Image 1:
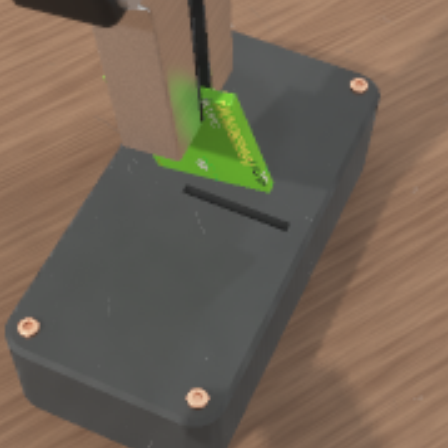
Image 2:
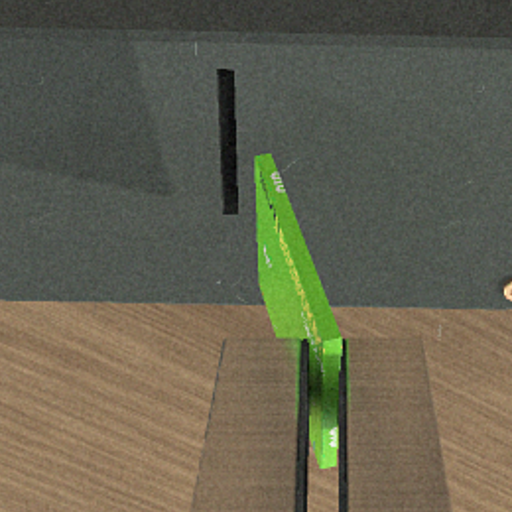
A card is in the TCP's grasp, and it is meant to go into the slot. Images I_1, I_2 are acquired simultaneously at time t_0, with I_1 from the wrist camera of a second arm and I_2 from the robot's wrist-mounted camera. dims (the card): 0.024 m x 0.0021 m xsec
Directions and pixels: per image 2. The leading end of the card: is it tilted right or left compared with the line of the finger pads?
left
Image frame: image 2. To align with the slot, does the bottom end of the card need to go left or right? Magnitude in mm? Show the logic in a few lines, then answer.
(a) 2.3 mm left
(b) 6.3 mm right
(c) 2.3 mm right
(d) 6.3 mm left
Leading end at x=264, y=221, slot at x=228, y=145
Gap along the axis ≈ 16.2 mm
Pushed straight in, it lands at x=270, y=159
Its miss has a component of 43.3 px right
Scale that way ≈ 6.9 px/mm
Offset = 43.3 / 6.9 = 6.3 mm
Answer: d
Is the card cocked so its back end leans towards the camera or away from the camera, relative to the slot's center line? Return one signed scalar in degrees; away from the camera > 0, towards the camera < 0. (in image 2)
8
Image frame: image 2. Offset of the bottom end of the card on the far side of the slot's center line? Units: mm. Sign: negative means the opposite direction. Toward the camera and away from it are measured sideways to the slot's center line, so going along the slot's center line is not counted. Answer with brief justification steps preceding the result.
Image 2: leading end at x=264, y=221, slot at x=228, y=145
Image 1: leading end at x=215, y=174, slot at x=235, y=207
Let g be the gap along the axis, d the offset away from image 2's camera, and s the offset to the right in image 2
s ≈ 6.3 mm
In image 2 it looks 9.4 mm out along the axis: 0.51 g + 0.86 d - 0.03 s = 9.4
In image 1 it looks -4.3 mm across the axis (right is positive): -0.88 d - 0.48 s = -4.3
Solving: g = 16.4 mm, d = 1.4 mm
Answer: 1.4
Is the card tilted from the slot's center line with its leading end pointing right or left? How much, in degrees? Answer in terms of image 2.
left, 18°
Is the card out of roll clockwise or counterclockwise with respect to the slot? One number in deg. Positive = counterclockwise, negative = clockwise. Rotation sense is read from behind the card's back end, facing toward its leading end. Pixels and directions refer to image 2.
1
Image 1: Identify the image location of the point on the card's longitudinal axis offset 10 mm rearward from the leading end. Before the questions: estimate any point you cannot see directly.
x=202, y=149
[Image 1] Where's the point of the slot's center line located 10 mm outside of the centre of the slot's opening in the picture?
x=237, y=177
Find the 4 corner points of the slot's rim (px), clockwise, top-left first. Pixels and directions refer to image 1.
x=186, y=184, x=290, y=223, x=286, y=231, x=181, y=192
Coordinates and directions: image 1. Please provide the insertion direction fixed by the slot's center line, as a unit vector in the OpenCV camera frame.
[-0.01, 0.48, 0.88]
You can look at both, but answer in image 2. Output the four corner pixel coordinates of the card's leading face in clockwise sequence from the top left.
x=254, y=154, x=270, y=152, x=273, y=281, x=258, y=284
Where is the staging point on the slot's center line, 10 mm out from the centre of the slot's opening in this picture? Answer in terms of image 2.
x=222, y=181
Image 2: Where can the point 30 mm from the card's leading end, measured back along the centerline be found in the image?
x=325, y=395
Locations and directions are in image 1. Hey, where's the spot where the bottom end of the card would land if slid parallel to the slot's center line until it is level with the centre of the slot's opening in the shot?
x=214, y=224
